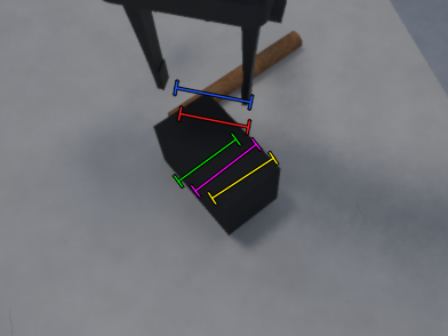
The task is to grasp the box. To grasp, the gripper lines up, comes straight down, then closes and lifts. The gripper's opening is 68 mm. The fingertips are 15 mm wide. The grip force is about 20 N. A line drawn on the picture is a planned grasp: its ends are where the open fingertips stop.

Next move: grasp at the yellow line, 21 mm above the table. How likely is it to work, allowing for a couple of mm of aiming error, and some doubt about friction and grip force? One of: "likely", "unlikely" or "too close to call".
unlikely
